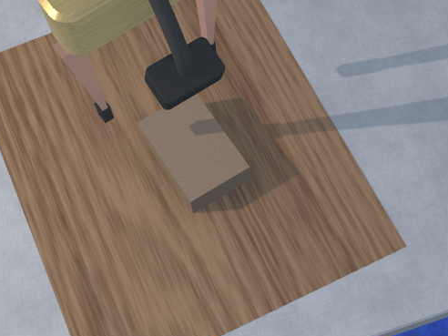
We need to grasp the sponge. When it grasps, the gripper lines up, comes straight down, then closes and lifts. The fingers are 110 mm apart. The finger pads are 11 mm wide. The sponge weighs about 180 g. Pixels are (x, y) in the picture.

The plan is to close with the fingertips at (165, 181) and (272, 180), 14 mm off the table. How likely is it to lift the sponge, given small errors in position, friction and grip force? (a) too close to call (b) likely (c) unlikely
c
